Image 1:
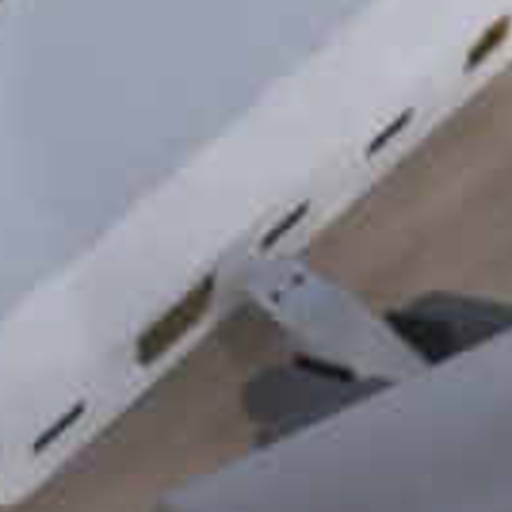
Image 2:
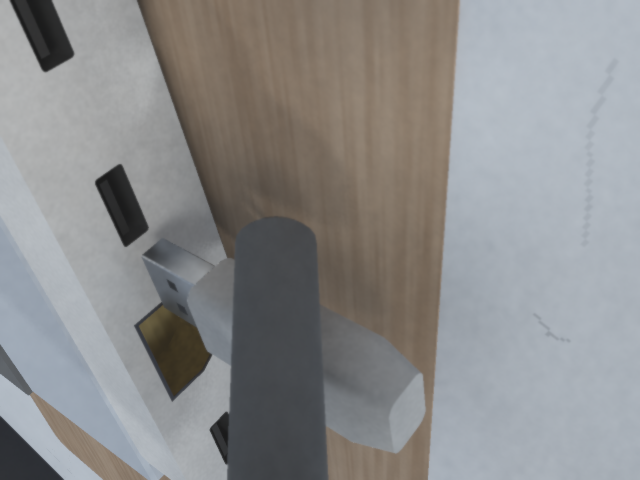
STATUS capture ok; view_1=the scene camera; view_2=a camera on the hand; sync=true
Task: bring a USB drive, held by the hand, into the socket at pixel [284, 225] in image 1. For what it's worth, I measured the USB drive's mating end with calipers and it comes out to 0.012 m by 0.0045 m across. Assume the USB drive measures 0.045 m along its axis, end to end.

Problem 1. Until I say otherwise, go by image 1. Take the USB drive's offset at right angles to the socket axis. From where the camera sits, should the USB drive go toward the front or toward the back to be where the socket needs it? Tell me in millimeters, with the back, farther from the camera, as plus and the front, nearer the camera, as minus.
+6 mm
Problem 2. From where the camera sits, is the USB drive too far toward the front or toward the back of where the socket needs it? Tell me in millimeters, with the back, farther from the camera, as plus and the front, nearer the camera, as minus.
-6 mm
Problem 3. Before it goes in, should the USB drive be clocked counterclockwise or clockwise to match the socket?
clockwise
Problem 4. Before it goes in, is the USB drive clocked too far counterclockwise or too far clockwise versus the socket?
counterclockwise
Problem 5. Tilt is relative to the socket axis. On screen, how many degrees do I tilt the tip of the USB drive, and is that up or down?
3.7°, down
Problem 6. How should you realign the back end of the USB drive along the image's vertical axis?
Tilt it up
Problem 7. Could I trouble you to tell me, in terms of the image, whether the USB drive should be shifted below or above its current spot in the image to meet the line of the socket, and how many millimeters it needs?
Above, 9 mm
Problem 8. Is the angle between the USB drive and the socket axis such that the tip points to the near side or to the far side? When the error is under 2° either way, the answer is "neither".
far side
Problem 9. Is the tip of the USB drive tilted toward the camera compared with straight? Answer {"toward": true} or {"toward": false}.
{"toward": false}
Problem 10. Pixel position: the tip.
(263,274)
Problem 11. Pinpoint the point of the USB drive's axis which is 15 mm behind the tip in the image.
(324,329)
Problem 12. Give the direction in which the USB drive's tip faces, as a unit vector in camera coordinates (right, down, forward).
[-0.65, -0.59, 0.49]
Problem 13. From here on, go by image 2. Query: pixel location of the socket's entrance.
(123,206)
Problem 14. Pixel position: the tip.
(162,273)
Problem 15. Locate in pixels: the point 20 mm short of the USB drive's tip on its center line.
(258,327)
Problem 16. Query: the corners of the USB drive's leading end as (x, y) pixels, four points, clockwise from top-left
(139,255), (162,236), (184,289), (163,308)
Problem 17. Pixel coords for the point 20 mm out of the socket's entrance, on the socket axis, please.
(215,247)
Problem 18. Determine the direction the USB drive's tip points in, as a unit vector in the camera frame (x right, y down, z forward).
[-0.77, -0.35, 0.52]
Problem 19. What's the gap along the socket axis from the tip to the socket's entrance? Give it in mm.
4 mm
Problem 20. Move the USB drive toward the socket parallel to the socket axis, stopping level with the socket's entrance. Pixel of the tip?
(144,264)
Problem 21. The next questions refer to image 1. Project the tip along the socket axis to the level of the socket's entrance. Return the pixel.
(244,260)
